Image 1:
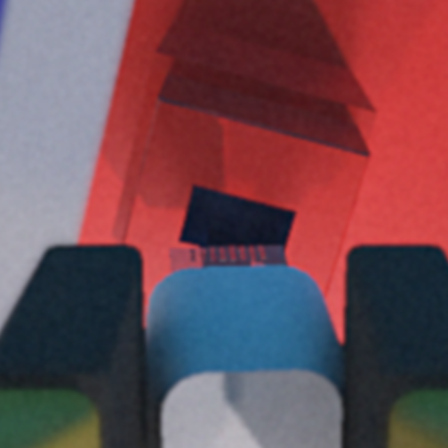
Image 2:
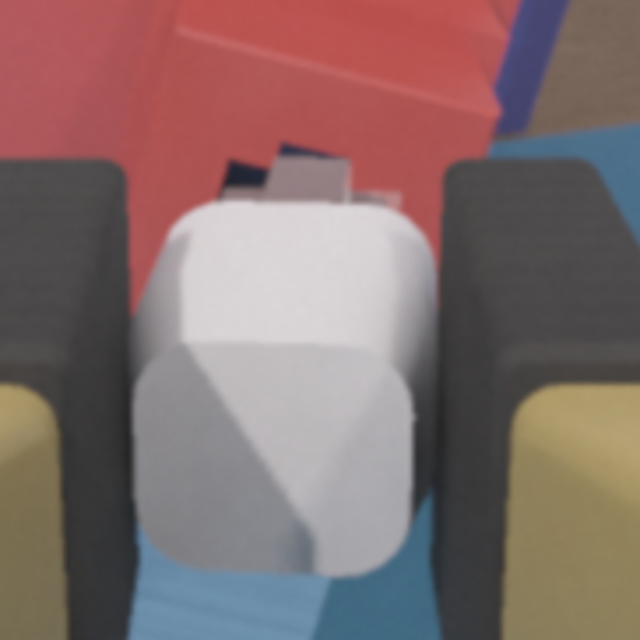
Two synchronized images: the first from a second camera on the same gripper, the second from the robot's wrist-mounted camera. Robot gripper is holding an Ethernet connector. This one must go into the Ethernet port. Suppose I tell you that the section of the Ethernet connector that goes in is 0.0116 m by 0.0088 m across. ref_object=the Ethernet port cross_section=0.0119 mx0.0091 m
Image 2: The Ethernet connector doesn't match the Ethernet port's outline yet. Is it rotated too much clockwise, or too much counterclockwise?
It's rotated too much counterclockwise.
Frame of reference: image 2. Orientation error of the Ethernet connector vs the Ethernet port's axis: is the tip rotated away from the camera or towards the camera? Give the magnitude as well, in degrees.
away, 2°
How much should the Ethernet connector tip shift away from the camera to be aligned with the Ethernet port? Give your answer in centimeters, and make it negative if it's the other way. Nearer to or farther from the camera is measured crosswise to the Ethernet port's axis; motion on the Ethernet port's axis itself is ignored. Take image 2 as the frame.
0.24
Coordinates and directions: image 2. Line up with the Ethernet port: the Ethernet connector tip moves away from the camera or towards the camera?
away
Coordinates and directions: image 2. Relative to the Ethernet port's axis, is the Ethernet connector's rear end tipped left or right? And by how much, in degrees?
left, 4°
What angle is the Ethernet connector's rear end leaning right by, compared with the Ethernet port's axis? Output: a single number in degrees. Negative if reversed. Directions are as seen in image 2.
-4
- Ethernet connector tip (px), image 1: (226, 276)
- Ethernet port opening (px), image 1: (237, 226)
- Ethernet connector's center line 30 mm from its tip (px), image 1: (248, 421)
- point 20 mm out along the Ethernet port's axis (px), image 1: (235, 290)
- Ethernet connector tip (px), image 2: (312, 236)
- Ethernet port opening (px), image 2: (295, 221)
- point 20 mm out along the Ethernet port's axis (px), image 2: (297, 335)
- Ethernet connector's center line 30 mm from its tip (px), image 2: (277, 430)
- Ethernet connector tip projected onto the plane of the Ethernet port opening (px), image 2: (310, 190)
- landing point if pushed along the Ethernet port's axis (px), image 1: (227, 247)
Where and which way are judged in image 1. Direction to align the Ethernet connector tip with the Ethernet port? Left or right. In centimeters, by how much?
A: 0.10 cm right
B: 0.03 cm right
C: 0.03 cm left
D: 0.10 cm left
A
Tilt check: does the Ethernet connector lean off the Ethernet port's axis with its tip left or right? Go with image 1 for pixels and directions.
left
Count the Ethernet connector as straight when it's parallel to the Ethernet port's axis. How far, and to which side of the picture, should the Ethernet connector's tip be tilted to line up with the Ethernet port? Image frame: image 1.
4° to the right
